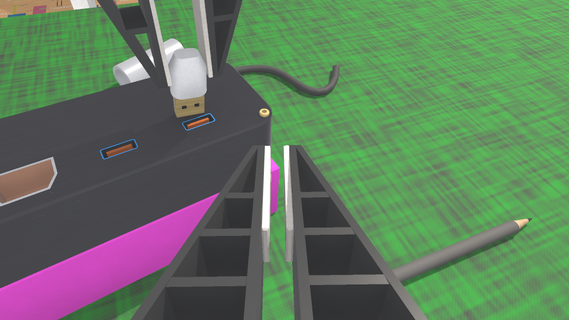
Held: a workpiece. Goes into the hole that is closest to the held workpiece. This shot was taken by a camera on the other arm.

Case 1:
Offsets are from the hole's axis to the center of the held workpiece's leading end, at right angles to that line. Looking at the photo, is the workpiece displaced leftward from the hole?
Yes
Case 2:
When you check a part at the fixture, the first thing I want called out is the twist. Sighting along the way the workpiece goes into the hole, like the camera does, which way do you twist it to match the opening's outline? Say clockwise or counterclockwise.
counterclockwise
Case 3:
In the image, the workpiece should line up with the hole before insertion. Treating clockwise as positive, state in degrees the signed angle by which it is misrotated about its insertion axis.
+8°
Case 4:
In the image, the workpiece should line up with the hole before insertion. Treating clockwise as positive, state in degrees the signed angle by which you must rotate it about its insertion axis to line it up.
-8°
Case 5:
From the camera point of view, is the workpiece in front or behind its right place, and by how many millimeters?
Behind, 6.4 mm
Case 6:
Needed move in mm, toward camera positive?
6.4 mm
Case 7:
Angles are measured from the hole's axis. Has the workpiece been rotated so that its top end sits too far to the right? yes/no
yes
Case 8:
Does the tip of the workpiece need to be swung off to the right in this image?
Yes.
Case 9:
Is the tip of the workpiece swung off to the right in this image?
No.
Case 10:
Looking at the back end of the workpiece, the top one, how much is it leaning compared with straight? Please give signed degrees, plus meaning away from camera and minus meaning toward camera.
-8°
